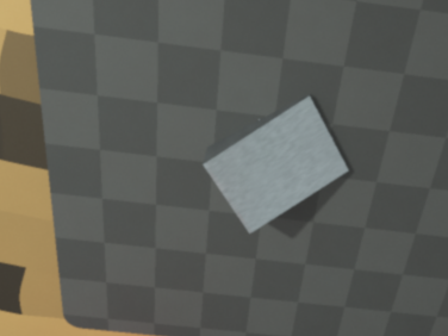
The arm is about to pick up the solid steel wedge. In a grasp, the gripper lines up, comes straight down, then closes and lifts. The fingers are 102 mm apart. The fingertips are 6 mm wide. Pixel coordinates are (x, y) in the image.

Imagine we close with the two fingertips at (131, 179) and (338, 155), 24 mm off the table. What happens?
The fingers miss it, and close on air.
